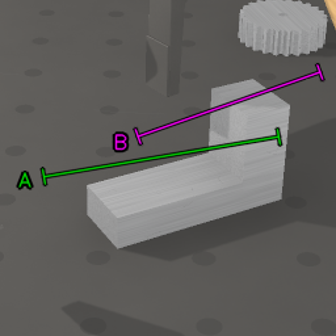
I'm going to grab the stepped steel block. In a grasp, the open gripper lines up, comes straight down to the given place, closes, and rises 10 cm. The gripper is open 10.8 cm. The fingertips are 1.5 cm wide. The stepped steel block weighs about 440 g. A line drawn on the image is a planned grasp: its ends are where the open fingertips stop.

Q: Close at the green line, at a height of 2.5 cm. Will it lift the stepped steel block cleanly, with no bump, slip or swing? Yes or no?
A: Yes
